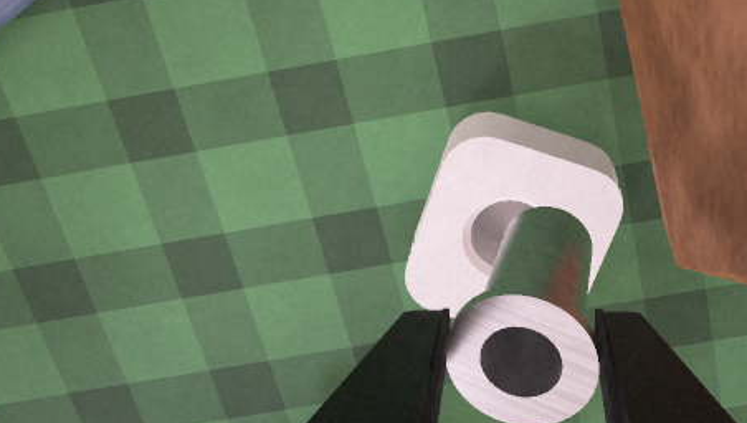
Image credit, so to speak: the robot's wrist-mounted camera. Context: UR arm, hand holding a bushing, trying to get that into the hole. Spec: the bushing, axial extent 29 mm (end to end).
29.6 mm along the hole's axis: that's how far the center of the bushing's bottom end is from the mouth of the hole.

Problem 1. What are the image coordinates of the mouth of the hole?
(509, 239)
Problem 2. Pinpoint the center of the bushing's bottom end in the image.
(547, 246)
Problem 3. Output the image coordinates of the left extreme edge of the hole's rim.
(470, 240)
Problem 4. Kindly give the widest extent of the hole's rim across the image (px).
79 px
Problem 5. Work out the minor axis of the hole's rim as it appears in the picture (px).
69 px
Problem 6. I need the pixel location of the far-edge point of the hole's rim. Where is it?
(510, 274)
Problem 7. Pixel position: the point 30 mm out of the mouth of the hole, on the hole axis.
(507, 328)
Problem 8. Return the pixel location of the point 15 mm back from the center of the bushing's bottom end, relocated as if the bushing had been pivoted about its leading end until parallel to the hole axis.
(550, 299)
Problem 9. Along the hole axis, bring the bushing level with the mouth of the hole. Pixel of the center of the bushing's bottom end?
(542, 171)
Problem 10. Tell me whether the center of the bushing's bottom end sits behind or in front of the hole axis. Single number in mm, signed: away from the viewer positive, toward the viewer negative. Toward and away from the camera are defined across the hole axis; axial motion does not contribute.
-16.8
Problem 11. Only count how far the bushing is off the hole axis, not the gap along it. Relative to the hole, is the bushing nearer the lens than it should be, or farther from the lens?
Nearer
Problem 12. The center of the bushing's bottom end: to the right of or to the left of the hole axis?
right
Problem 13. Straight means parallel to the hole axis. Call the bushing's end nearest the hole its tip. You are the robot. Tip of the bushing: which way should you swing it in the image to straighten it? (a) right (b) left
b
